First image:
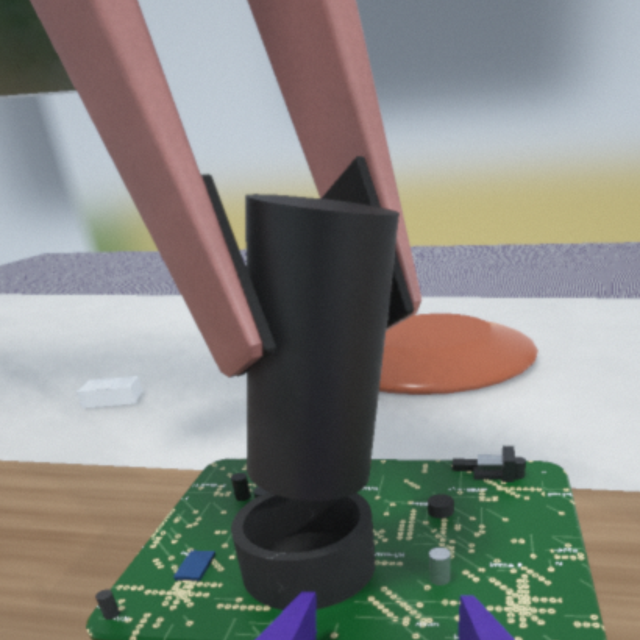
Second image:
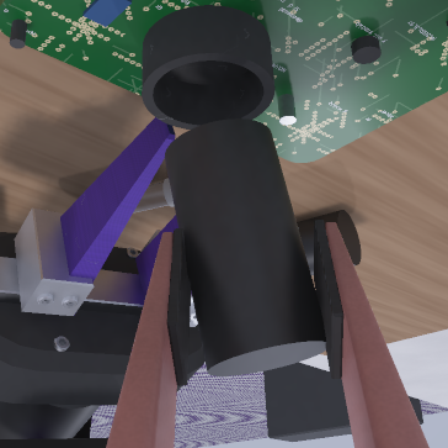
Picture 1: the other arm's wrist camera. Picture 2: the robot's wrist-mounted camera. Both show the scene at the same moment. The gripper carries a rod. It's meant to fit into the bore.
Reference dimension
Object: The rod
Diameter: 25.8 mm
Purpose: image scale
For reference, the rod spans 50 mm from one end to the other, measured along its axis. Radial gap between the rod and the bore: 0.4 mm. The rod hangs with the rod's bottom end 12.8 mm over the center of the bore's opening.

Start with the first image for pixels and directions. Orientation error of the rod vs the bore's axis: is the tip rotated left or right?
left
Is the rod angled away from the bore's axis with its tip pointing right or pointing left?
left
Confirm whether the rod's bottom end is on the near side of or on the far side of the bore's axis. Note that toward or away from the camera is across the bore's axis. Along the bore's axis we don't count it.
near side
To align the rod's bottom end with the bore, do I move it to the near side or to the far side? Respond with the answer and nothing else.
far side
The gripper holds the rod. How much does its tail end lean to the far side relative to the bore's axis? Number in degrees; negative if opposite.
1
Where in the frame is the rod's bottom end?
[309, 471]
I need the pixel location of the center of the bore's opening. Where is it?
[301, 518]
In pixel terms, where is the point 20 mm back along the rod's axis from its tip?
[314, 378]
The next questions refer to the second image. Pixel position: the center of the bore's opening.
[208, 95]
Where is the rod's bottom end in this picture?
[218, 147]
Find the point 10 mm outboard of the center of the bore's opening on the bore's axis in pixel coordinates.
[209, 130]
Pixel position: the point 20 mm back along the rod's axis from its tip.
[237, 226]
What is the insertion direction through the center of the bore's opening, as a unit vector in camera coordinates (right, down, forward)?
[-0.02, -0.88, 0.48]
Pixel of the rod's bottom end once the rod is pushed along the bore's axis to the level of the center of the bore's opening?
[216, 102]
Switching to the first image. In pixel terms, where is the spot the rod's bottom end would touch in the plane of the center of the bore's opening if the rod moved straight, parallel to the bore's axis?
[316, 521]
